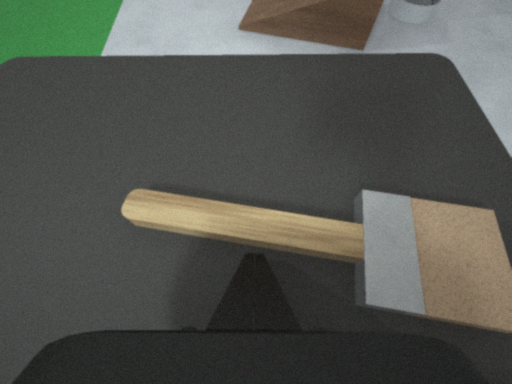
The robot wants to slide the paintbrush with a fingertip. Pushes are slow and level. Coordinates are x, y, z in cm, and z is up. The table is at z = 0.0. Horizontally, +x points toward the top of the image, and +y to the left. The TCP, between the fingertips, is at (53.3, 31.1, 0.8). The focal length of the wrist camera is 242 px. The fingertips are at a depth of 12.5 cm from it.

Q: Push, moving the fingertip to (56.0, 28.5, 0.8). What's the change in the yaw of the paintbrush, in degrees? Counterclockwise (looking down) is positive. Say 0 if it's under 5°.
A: -16
